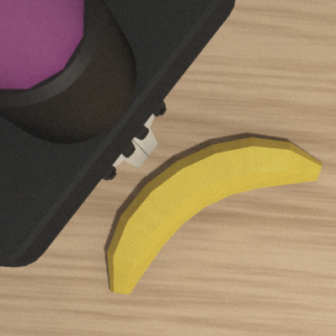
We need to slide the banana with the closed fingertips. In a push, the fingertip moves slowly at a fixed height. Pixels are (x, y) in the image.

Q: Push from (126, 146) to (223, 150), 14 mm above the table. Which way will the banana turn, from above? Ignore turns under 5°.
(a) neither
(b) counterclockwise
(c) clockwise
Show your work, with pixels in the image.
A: In the image, it goes mostly right.
The center of mass is at (197, 195).
The push's line passes above the center of mass.
Pushing right, above the center of mass, turns it clockwise.
Answer: c
